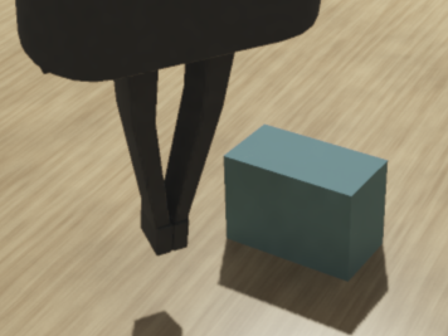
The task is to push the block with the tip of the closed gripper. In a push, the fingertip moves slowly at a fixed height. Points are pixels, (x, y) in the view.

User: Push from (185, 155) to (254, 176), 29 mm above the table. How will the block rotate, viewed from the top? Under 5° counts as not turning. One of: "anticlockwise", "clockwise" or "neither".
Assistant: neither
